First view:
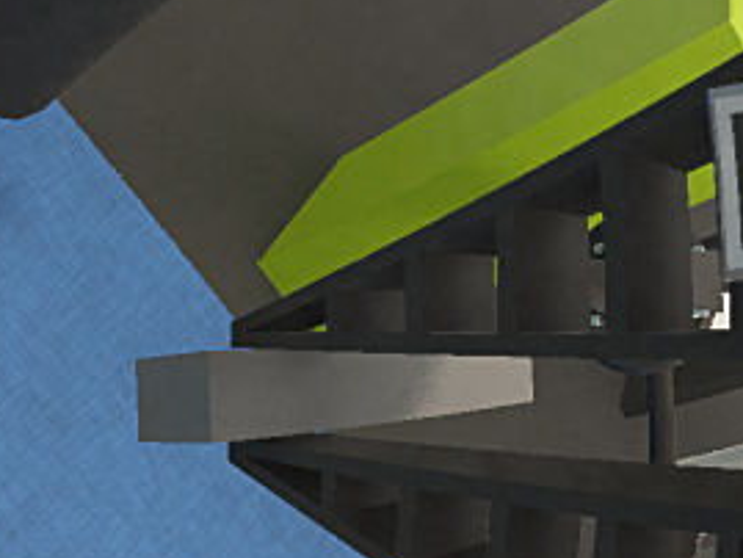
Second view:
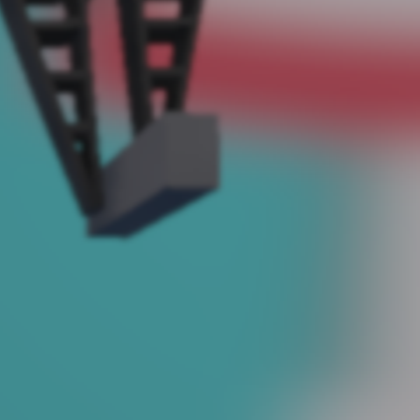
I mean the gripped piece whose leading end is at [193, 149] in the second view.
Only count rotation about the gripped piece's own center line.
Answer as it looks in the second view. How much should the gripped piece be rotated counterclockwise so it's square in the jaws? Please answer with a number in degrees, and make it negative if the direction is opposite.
6.0
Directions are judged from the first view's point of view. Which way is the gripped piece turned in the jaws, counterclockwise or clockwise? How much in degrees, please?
Counterclockwise, 6.0 deg
